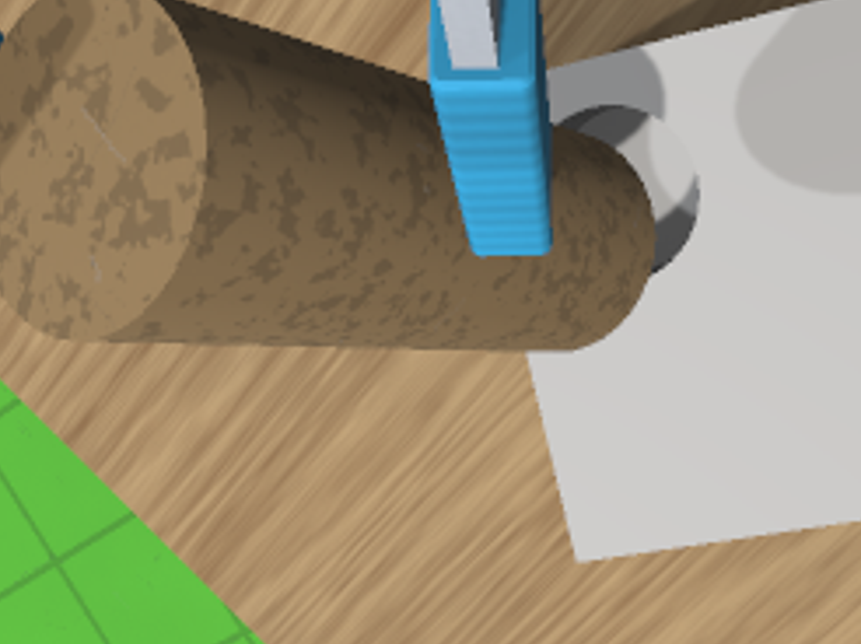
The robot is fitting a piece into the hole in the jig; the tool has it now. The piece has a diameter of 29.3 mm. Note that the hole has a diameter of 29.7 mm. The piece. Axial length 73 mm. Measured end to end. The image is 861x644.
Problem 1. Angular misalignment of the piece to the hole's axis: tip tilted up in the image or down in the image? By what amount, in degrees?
down, 10 degrees
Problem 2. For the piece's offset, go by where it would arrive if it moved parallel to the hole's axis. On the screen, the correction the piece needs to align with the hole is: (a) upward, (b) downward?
(a) upward
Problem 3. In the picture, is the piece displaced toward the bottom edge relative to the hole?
Yes
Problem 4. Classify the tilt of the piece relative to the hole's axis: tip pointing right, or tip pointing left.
right
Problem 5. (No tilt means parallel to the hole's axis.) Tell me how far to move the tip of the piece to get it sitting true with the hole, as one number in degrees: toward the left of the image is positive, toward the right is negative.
18°
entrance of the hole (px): (610, 196)
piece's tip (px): (558, 242)
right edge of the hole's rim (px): (699, 197)
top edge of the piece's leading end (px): (567, 132)
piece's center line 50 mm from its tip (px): (286, 195)
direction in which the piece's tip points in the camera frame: [0.50, 0.00, 0.87]
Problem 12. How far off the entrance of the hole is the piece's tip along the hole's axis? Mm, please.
Can't tell exactly from nearly end-on: probably 30 to 52 mm. A side view would settle it.
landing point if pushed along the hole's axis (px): (618, 216)
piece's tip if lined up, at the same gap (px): (548, 217)
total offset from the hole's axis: 3.6 mm
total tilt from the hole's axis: 21 degrees
